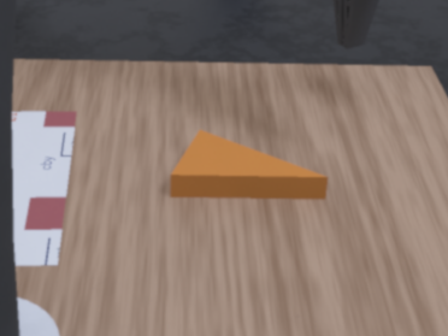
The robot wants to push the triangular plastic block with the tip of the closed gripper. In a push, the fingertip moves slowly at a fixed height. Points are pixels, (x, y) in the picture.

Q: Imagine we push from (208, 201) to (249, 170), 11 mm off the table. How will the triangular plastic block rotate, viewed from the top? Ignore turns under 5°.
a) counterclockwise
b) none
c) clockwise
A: a
